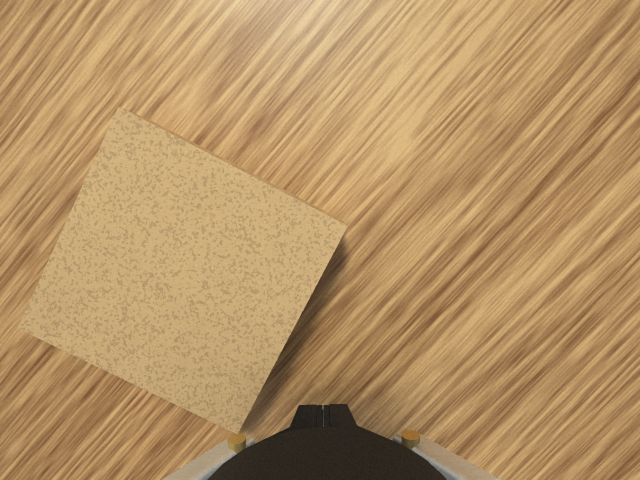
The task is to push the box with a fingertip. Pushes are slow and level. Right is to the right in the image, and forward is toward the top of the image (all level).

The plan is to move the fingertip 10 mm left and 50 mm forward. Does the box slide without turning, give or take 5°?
No

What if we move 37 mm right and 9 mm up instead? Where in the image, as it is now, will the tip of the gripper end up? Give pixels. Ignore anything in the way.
(453, 438)
